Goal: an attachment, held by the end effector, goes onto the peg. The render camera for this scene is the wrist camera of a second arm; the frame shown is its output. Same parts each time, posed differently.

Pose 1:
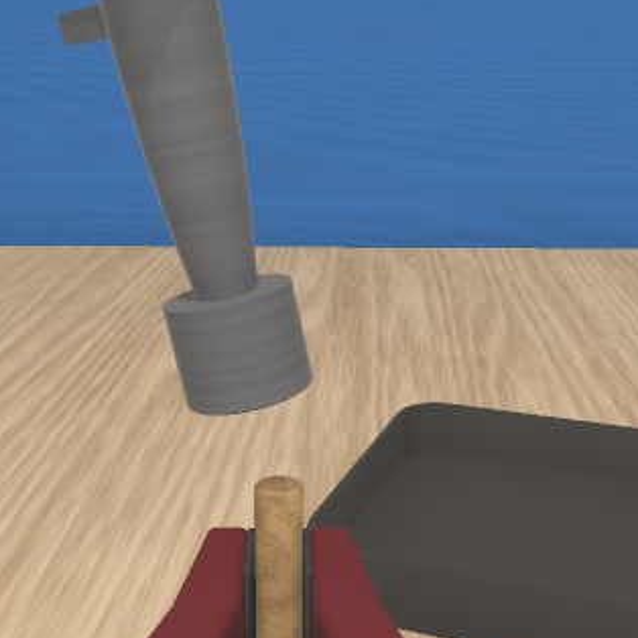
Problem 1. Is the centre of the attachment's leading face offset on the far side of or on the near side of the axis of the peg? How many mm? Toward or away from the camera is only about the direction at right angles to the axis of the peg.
Near side, 1 mm
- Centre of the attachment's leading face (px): [250, 391]
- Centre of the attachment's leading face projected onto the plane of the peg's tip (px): [251, 486]

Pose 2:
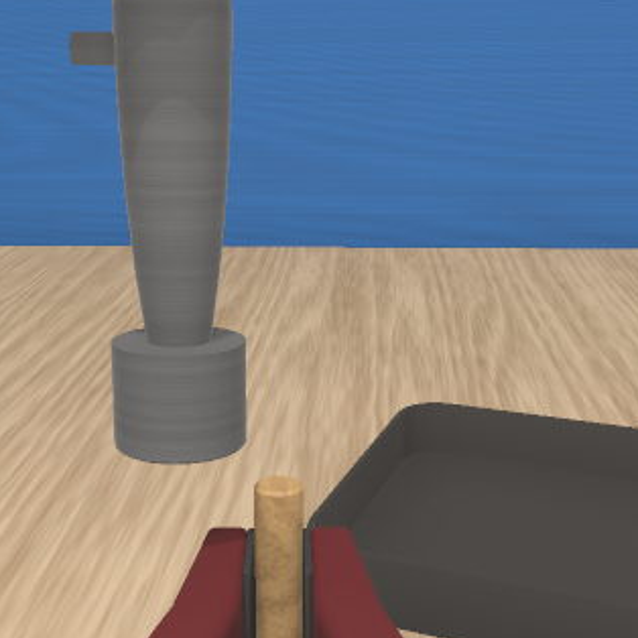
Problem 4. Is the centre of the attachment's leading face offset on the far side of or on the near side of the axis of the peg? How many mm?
Near side, 4 mm
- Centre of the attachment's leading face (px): [180, 442]
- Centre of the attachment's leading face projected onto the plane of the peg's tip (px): [182, 497]

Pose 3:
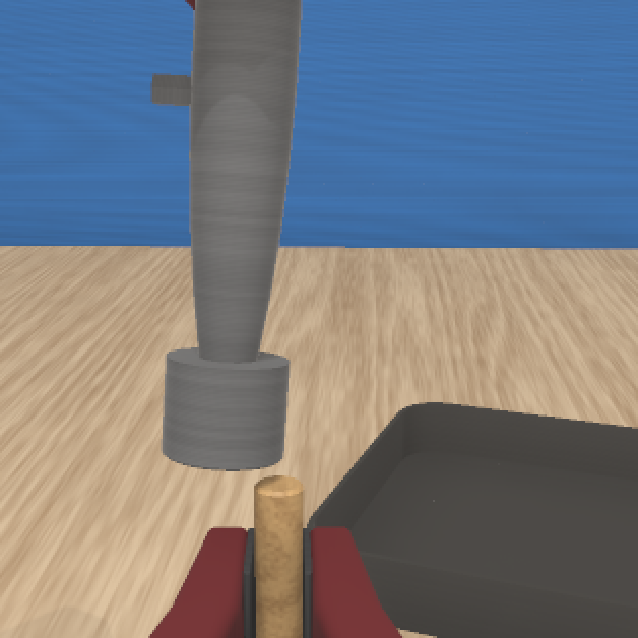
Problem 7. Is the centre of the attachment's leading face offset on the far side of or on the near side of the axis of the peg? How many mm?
Far side, 4 mm
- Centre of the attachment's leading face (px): [222, 454]
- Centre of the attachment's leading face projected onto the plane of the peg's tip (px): [223, 472]

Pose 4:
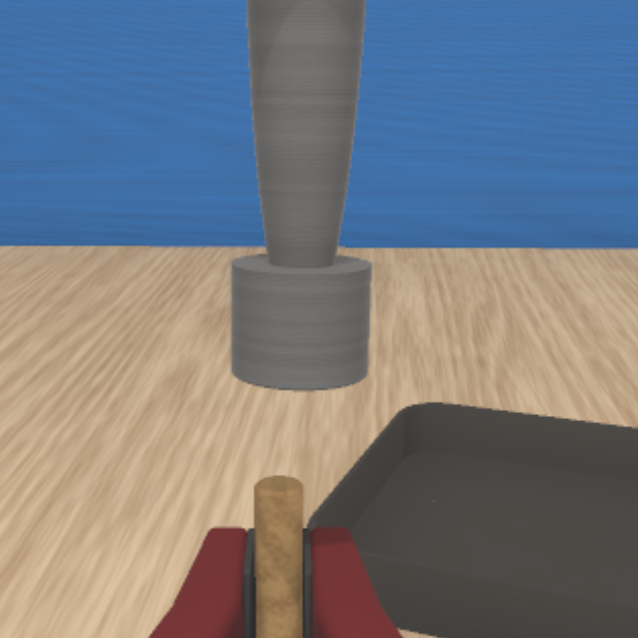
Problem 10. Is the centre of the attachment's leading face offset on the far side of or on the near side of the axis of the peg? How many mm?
Near side, 7 mm
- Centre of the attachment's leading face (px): [299, 372]
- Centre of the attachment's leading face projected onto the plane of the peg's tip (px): [299, 507]

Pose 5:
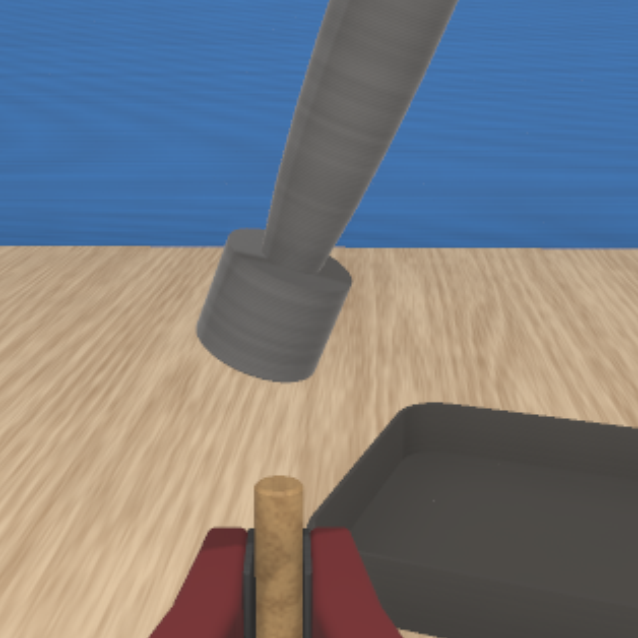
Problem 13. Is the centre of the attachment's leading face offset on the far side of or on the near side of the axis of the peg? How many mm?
Far side, 2 mm
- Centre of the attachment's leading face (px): [255, 348]
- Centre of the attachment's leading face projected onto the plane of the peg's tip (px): [256, 477]

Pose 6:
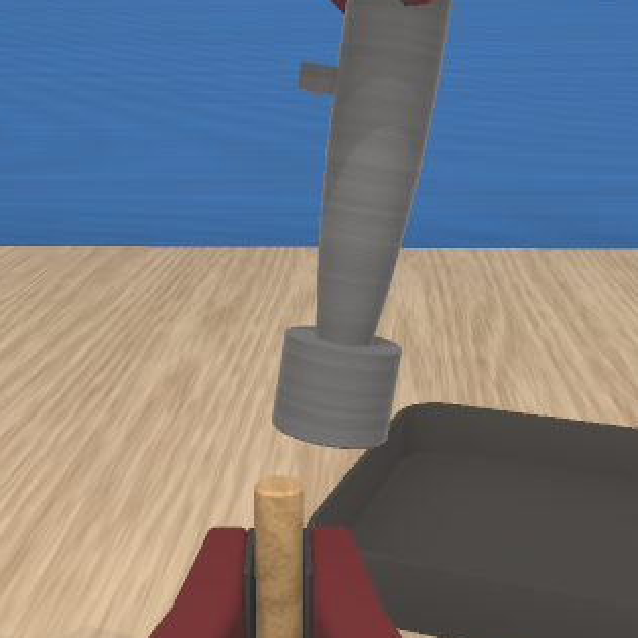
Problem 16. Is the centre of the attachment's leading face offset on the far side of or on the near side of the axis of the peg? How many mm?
Far side, 10 mm
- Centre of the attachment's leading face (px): [328, 430]
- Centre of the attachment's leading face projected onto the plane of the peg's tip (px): [328, 455]
